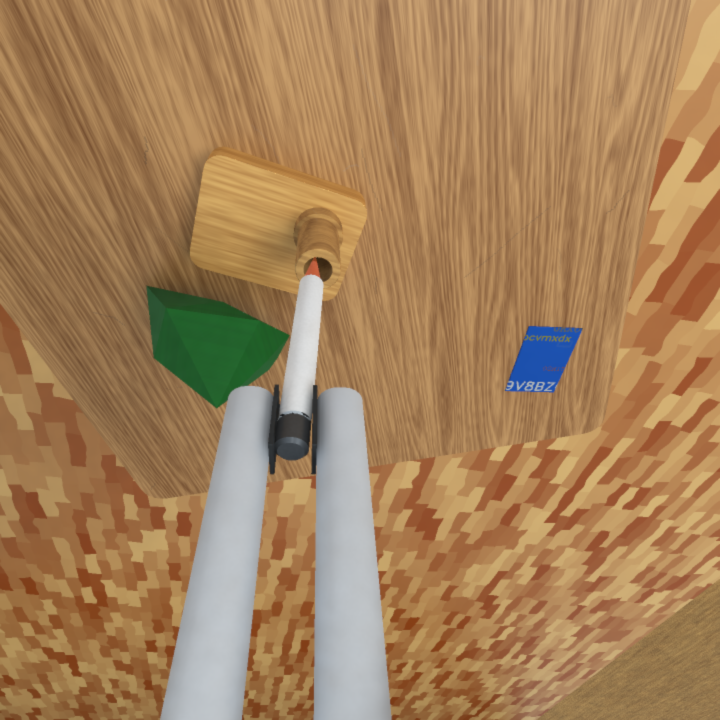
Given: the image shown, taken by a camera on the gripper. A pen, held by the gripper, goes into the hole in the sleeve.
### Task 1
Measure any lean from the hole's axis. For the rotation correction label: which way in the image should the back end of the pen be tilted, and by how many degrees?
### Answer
Right, 3°
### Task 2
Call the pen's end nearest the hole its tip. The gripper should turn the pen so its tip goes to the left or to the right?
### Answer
So the tip goes to the left.
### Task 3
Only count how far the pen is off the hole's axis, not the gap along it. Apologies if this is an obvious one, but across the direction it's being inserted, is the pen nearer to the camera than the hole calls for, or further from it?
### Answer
nearer
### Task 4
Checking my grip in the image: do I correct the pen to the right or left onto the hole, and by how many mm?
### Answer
Right, 1 mm
